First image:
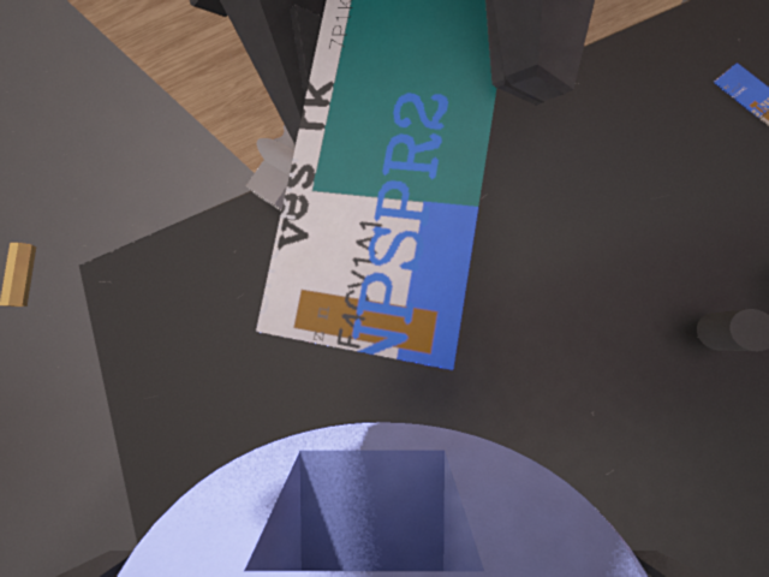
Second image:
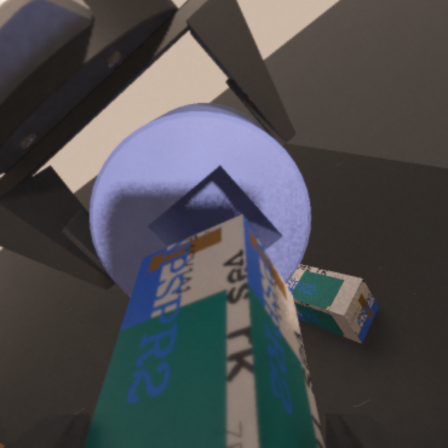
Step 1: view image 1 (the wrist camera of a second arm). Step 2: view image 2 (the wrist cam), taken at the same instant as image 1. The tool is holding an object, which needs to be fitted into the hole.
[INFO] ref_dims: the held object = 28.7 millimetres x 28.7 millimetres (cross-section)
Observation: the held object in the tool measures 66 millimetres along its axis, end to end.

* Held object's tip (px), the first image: (372, 347)
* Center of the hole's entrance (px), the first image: (369, 495)
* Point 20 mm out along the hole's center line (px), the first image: (368, 383)
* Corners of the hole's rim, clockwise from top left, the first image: (299, 450), (444, 450), (484, 571), (243, 571)
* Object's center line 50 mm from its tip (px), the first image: (418, 86)
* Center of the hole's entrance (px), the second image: (215, 231)
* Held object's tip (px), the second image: (218, 276)
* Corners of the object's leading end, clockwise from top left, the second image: (143, 257), (242, 214), (292, 295), (198, 329)
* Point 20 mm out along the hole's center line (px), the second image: (215, 259)
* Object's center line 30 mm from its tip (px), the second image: (215, 391)
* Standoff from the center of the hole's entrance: 26 mm
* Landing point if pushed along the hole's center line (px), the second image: (218, 236)
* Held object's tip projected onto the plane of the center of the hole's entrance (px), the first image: (372, 488)
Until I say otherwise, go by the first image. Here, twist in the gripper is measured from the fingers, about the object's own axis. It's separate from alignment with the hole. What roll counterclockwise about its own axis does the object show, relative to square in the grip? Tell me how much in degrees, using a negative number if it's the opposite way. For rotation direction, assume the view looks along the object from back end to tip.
29
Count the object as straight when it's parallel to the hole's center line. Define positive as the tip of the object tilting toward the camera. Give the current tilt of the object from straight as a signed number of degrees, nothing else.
9
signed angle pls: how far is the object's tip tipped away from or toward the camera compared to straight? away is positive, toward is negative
-9°
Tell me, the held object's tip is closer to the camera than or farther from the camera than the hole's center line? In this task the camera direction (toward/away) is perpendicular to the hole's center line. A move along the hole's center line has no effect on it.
Farther
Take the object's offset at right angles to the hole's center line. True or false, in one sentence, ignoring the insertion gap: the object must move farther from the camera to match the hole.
False, it must not move farther from the camera.
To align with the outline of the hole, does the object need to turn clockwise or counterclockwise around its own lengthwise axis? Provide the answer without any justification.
Counterclockwise
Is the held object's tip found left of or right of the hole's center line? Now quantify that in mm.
Right, 1 mm
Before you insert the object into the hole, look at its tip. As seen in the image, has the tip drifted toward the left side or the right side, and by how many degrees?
The left side, 10 degrees
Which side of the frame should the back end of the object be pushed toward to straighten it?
Left
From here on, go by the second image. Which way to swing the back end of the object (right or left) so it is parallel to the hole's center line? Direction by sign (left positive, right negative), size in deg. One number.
-2
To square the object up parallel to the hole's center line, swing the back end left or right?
Right
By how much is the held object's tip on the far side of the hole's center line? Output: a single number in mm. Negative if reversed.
2
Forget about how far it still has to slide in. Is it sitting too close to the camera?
No
